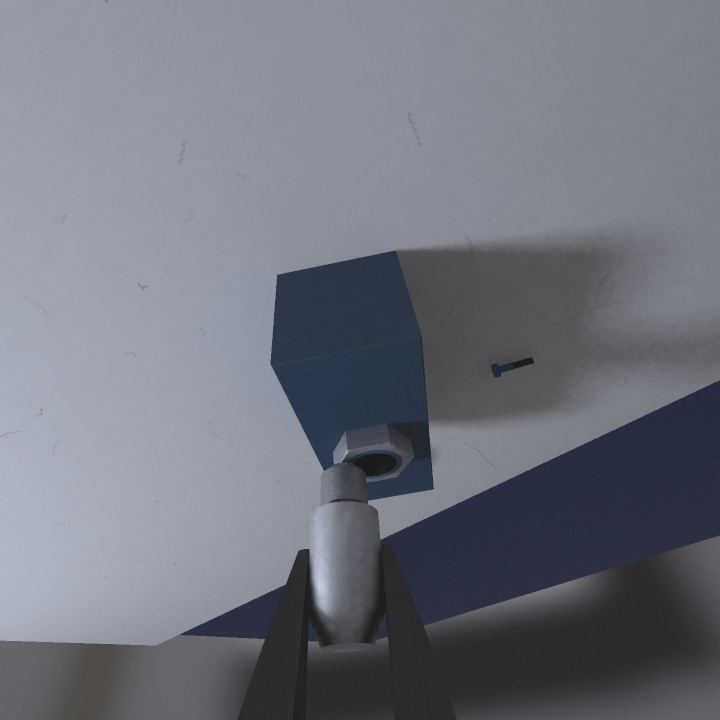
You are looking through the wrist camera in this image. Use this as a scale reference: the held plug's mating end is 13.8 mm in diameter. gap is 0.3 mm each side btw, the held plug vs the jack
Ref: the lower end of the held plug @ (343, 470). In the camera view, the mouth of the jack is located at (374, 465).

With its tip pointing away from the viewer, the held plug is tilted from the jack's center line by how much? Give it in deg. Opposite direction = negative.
-1

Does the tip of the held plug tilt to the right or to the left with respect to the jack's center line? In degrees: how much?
Right, 3°

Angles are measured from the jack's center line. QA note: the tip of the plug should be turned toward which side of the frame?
Left

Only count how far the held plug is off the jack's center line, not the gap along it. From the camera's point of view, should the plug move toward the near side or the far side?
Toward the far side.

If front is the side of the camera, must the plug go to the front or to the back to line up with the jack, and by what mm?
To the back, 1.9 mm.

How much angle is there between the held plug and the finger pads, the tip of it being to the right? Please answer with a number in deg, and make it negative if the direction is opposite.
0
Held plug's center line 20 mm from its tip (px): (345, 537)
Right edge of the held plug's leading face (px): (358, 469)
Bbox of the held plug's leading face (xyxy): [327, 462, 358, 477]
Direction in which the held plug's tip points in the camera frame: [-0.05, -0.73, 0.68]
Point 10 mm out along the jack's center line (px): (378, 495)
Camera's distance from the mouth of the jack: 13.0 cm
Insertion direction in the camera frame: [-0.10, -0.72, 0.69]
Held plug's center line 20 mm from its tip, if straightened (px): (348, 536)
